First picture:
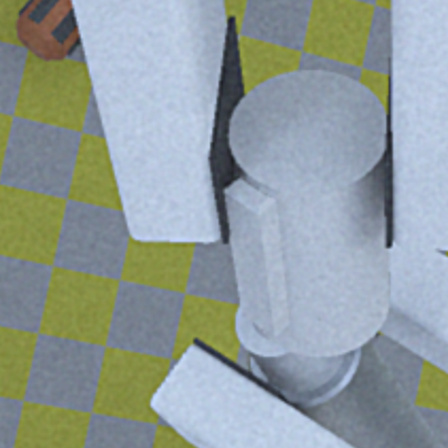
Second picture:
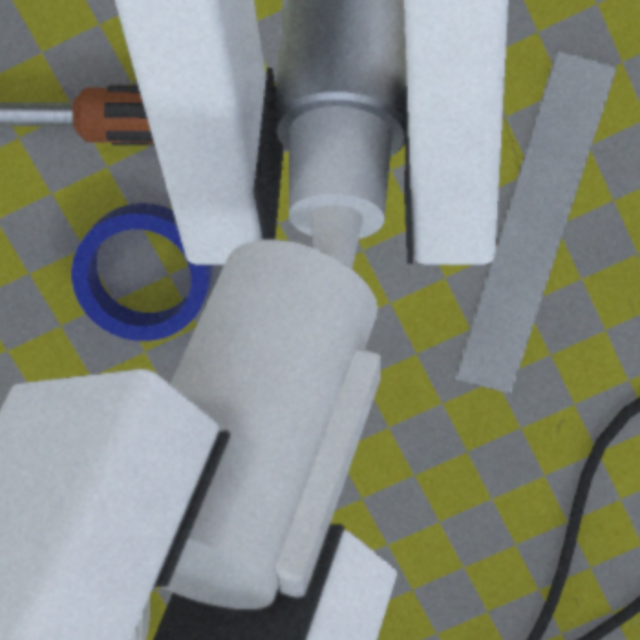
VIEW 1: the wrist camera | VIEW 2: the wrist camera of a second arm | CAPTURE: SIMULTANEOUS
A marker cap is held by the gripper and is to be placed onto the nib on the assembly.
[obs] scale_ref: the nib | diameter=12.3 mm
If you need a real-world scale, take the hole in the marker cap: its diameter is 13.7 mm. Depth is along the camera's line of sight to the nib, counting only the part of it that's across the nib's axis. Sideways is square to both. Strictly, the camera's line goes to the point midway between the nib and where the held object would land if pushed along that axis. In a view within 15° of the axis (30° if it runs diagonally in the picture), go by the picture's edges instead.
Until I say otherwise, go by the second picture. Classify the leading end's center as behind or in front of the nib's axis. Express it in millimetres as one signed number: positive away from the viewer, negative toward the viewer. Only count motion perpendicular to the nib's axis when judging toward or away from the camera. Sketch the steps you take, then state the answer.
The second picture: leading end at [302, 286], nib at [333, 276]
The first picture: leading end at [321, 299], nib at [256, 293]
Let g be the gap along the axis, d the offset away from the second picture's camera, and s the offset to the right in the second picture
s ≈ -3.2 mm
In the second picture it looks 1.2 mm out along the axis: 0.89 g + 0.45 d + 0.01 s = 1.2
In the first picture it looks -5.4 mm out along the axis: 0.53 g + 0.83 d - 0.17 s = -5.4
Solving: g = 7.4 mm, d = -11.9 mm
=> -11.9

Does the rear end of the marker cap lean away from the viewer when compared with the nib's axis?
no

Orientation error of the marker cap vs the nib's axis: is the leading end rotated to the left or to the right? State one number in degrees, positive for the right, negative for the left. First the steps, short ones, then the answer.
Leading end at [302, 286]
30 mm back along its center line: [191, 558]
If it were straight, that would be at [283, 582]
The difference has a component of 92.5 px to the left
At about 11.22 px/mm, that's 92.5 / 11.22 = 8.2 mm
Its rear end leans asin(8.2 / 30) = 16° that way, so its leading end points to the right
=> 16
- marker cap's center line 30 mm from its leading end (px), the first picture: [309, 137]
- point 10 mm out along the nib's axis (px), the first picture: [228, 258]
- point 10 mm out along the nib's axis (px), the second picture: [329, 358]
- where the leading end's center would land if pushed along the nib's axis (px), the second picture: [306, 224]
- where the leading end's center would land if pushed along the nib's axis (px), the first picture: [339, 323]

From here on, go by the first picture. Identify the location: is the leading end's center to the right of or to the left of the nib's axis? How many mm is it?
right, 5.8 mm

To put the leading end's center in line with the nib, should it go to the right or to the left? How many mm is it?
left, 5.8 mm

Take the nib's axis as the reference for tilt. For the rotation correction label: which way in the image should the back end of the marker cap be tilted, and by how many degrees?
Left, 17°
